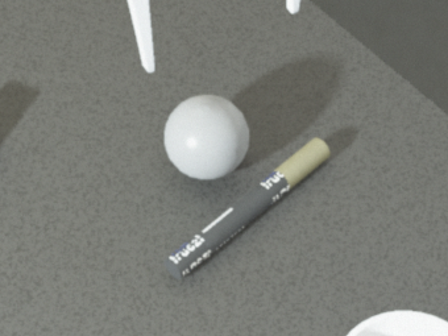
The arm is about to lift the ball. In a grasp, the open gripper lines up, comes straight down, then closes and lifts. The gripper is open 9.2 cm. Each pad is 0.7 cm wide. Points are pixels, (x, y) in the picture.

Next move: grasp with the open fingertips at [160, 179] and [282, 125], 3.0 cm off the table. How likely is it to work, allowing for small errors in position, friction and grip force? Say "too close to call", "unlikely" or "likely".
too close to call
